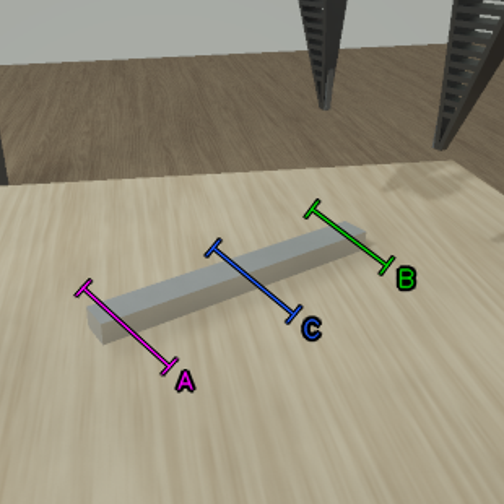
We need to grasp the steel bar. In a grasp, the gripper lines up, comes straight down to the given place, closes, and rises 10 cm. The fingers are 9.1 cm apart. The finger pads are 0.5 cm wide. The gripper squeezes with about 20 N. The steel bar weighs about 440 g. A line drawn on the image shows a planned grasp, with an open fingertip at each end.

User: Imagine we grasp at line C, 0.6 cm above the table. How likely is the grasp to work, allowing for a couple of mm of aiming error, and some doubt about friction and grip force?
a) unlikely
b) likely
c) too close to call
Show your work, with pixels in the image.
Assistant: Open fingertips: [213, 247] and [293, 314]
Way in: clear.
The fingers overlap it by 0.8 cm from their tips.
Width at the pads: 1.9 cm
Once gripped, the pads press on it head-on.
Weight: about 440 g
Center of mass: [239, 275], 0.6 cm horizontally from the middle of where it's gripped
The pads can hold that.
Answer: b
